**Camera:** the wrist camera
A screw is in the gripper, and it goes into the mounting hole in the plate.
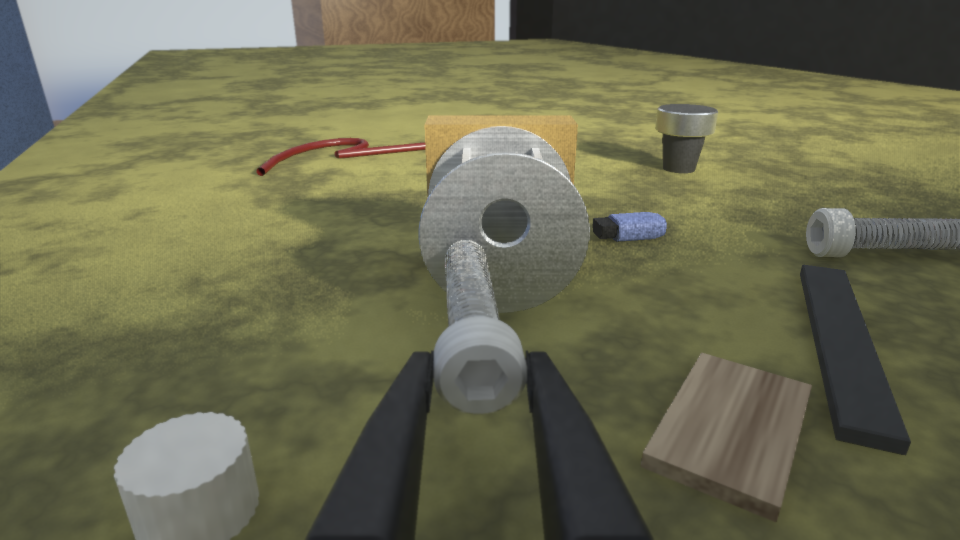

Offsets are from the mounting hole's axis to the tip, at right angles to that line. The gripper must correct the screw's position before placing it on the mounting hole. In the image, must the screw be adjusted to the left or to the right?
To the right
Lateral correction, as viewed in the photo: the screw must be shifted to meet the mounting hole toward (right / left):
Right
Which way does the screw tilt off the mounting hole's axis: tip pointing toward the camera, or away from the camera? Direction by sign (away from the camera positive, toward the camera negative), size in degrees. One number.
0
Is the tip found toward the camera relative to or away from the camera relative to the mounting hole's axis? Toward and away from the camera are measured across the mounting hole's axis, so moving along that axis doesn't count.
away
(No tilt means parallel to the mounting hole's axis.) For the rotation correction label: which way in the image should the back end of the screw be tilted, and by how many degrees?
Left, 4°
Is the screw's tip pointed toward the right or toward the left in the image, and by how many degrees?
Toward the left, 4°
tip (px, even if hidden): (465, 258)
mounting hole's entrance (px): (504, 223)
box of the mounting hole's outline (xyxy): [481, 201, 527, 244]
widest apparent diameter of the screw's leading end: 38 px
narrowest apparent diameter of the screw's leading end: 34 px
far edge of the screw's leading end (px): (465, 275)
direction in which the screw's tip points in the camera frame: [-0.08, -0.42, 0.90]
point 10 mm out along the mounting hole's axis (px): (505, 233)
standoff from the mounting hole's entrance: 1.6 mm
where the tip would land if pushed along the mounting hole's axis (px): (465, 256)
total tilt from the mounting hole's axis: 4°
